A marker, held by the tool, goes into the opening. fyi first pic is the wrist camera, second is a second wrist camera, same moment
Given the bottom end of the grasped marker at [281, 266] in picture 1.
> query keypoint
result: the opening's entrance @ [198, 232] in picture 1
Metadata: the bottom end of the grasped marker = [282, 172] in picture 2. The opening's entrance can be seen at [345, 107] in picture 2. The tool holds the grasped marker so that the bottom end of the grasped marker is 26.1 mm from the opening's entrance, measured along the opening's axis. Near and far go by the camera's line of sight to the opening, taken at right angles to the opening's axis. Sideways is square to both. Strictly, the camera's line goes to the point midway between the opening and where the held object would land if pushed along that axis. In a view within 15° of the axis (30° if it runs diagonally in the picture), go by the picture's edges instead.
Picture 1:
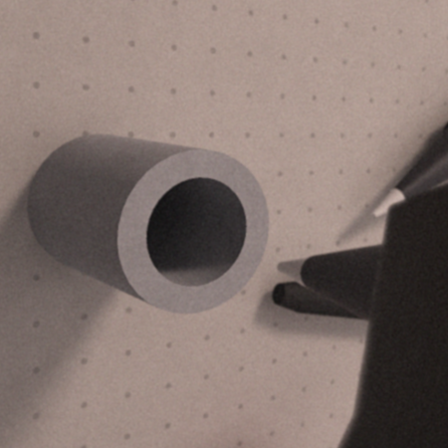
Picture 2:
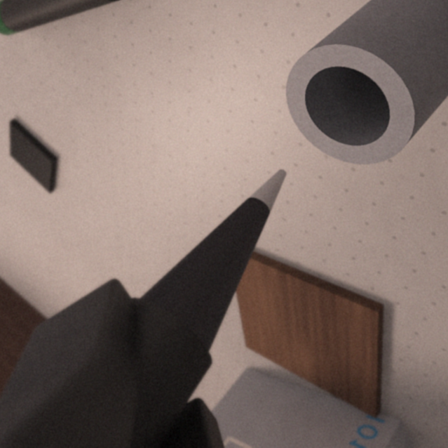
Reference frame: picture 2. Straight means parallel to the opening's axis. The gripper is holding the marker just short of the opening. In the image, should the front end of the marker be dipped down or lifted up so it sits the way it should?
down
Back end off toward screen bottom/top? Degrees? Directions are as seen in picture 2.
Toward screen bottom, 8°
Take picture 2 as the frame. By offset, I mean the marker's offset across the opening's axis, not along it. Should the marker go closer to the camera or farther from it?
Farther
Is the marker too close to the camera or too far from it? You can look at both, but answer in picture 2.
Too close
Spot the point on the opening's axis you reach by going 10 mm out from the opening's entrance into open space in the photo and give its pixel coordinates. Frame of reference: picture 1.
[230, 241]
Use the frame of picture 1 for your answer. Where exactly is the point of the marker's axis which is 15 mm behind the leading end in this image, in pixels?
[337, 276]
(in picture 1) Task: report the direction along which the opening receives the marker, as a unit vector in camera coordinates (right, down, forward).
[-0.70, -0.11, 0.70]
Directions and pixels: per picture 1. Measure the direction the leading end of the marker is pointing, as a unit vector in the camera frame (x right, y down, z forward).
[-0.63, 0.00, 0.78]
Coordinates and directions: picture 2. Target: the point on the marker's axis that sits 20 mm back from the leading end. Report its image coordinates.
[227, 249]
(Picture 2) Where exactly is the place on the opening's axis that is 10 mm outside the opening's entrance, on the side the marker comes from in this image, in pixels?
[320, 131]
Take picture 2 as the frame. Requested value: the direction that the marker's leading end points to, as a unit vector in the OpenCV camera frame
[0.59, -0.66, 0.47]
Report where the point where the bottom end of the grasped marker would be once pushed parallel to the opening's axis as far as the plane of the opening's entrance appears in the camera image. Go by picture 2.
[351, 105]
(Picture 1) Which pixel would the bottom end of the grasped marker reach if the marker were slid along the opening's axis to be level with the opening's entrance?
[192, 238]
